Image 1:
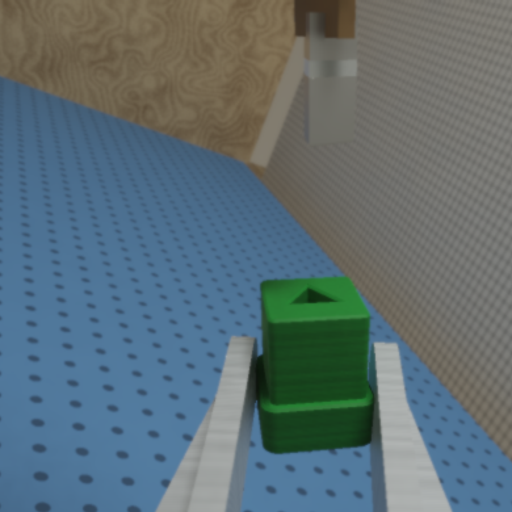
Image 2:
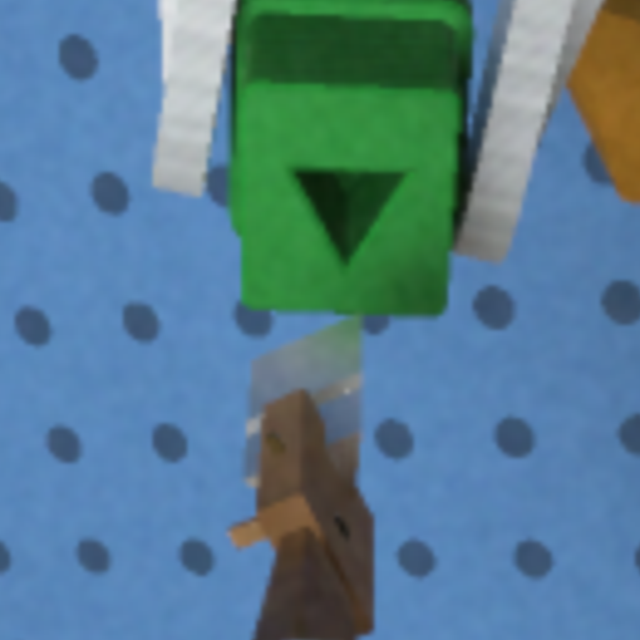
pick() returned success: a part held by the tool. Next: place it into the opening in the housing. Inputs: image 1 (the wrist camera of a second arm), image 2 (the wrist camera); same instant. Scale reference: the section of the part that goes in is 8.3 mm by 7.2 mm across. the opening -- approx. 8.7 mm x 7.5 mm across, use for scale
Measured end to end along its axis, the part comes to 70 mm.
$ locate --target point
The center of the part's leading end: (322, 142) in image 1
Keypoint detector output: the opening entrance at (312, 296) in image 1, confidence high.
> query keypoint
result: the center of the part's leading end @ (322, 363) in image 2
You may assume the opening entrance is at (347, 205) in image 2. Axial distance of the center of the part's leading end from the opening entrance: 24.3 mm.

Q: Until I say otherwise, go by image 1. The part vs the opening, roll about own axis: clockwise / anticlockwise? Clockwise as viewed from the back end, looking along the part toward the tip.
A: anticlockwise
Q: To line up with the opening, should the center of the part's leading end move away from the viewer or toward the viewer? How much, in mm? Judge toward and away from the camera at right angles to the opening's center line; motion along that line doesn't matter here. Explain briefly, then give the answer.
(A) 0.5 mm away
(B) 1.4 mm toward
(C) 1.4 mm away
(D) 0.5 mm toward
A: Image 1: tip at (322, 142), opening at (312, 296)
Image 2: tip at (322, 363), opening at (347, 205)
Let g be the gap along the axis, d the offset away from image 1's camera, and s the offset to the right in image 1
s ≈ 1.4 mm
In image 1 it looks 22.9 mm out along the axis: 0.93 g + 0.38 d = 22.9
In image 2 it looks 10.2 mm out along the axis: 0.38 g + 0.91 d - 0.16 s = 10.2
Solving: g = 24.0 mm, d = 1.4 mm
Answer: B
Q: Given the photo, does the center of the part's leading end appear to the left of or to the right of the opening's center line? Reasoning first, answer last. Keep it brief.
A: Tip at (322, 142), opening at (312, 296)
Gap along the axis ≈ 24.3 mm
Pushed straight in, it lands at (320, 293)
Its miss has a component of 8.5 px to the right
Scale that way ≈ 6.03 px/mm
Offset = 8.5 / 6.03 = 1.4 mm
Answer: right
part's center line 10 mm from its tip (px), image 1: (323, 69)
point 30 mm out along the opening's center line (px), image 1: (313, 102)
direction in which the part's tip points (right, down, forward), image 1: [-0.02, 0.89, 0.46]
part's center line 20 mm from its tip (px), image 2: (317, 510)
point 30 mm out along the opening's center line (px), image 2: (345, 389)
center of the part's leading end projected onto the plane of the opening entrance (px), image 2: (326, 218)
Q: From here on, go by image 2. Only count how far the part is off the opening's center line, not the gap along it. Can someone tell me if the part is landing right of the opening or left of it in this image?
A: It's landing left of it.
